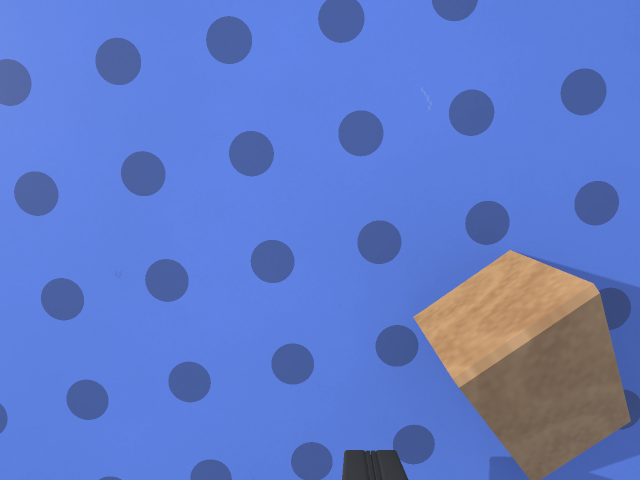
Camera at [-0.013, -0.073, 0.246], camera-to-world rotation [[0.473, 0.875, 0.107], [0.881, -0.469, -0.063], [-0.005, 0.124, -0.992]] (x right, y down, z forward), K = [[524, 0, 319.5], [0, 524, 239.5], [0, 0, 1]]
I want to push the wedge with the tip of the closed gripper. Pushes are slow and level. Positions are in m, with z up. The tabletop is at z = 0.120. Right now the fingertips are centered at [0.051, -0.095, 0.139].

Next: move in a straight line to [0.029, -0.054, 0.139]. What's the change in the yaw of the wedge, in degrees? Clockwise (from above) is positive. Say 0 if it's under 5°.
42
